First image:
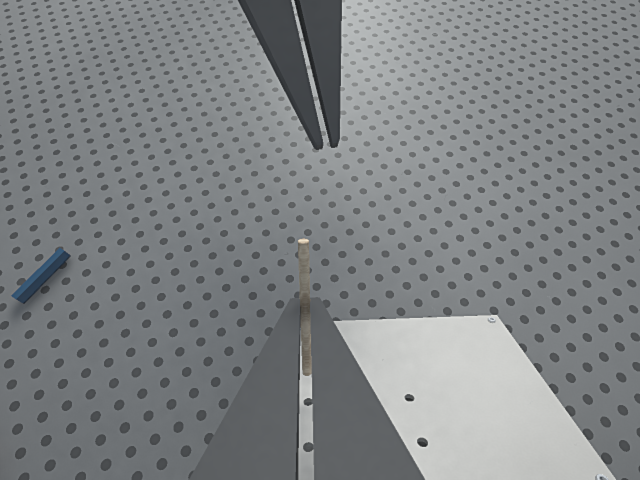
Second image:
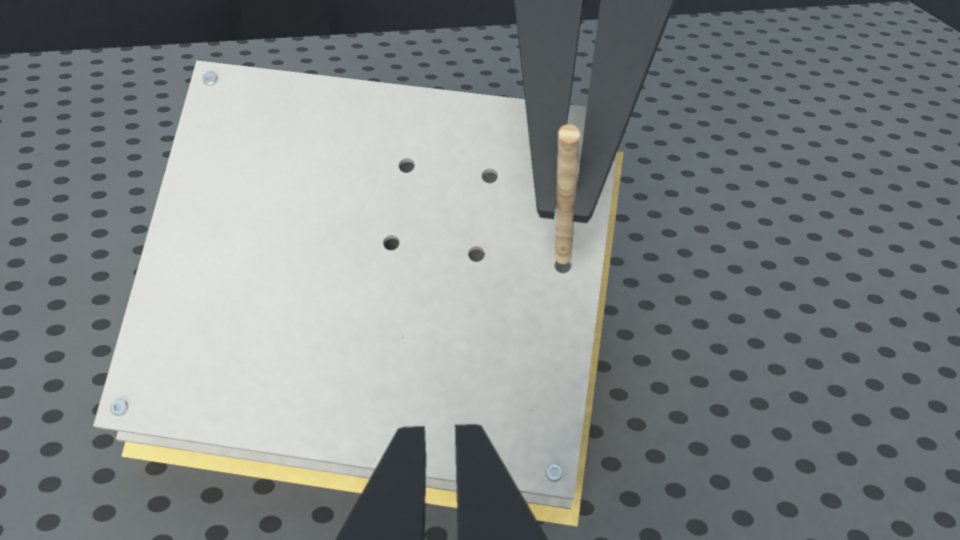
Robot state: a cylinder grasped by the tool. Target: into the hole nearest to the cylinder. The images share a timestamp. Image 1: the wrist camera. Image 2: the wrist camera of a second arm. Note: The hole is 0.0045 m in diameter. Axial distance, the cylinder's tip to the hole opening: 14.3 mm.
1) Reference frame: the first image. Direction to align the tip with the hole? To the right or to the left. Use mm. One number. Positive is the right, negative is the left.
0

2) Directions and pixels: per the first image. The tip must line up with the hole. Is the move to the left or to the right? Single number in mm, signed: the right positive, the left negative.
0
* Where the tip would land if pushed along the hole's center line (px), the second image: [561, 276]
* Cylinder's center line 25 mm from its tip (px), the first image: [305, 327]
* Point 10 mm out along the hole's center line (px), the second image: [564, 251]
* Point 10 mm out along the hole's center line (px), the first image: [307, 385]
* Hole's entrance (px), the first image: [308, 401]
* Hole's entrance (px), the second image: [562, 265]
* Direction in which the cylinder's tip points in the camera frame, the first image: [0.01, 0.90, 0.43]
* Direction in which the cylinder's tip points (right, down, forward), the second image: [0.05, 0.35, 0.93]
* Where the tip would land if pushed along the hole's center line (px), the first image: [308, 396]
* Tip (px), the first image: [307, 373]

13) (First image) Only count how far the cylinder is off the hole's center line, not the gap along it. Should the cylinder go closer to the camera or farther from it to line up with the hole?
Closer
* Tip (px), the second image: [563, 256]

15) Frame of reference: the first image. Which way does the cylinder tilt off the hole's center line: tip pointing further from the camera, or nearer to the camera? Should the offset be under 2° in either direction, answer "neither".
neither
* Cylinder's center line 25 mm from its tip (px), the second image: [565, 216]
